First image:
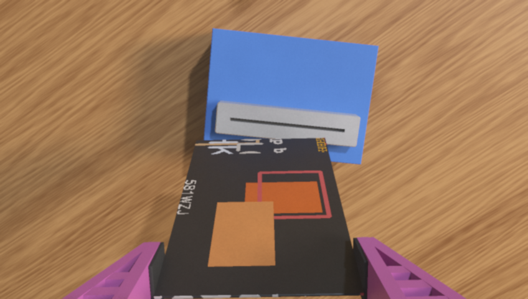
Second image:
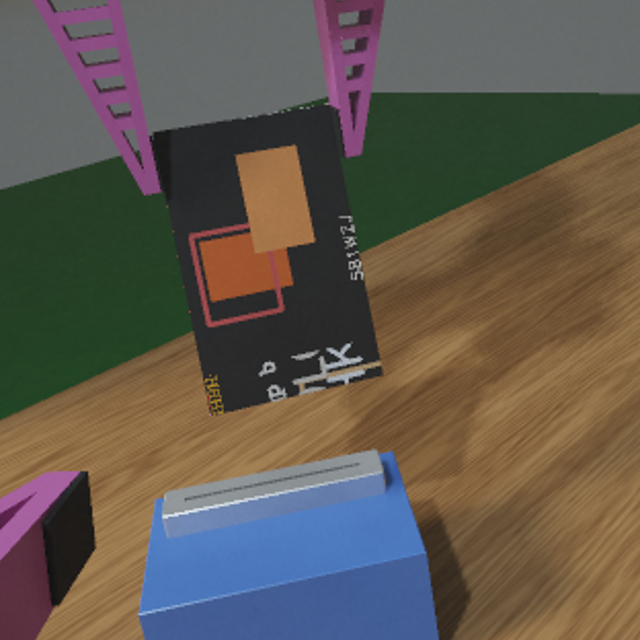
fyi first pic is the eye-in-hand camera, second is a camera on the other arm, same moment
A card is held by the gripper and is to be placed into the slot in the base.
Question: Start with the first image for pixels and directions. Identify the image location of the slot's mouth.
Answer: (287,125)
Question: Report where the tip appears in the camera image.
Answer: (260,139)
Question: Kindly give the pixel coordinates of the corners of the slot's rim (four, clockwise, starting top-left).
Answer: (231,117), (343,128), (343,132), (231,121)
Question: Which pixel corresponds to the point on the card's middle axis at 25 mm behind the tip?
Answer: (260,171)
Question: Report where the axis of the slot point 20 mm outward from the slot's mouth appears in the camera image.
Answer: (290,132)
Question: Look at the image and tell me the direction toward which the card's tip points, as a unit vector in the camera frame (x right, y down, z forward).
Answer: [0.00, -0.48, 0.88]
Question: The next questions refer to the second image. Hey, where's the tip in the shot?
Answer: (299,395)
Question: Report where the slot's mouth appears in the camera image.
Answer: (273,481)
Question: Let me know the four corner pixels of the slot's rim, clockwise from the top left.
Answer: (187,497), (357,463), (358,465), (187,500)
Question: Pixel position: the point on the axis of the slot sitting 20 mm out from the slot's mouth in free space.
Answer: (262,424)
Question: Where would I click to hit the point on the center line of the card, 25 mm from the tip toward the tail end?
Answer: (282,315)
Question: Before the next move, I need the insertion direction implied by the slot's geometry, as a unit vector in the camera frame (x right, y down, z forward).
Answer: [0.12, 0.94, 0.32]
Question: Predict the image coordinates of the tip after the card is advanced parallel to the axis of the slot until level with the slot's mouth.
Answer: (312,468)
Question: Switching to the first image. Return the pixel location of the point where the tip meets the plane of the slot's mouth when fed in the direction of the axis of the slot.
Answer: (260,129)
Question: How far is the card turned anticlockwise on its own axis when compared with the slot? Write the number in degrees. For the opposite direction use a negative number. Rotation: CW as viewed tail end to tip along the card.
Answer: 7
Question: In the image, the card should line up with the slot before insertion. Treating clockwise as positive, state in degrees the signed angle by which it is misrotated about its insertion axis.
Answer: -7°
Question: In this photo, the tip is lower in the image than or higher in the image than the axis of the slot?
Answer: lower
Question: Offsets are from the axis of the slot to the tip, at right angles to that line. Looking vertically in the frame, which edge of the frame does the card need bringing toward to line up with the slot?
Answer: The top edge
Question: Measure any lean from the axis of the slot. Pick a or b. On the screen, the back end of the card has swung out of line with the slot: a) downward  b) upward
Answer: a
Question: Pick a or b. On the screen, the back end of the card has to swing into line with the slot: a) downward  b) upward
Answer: b
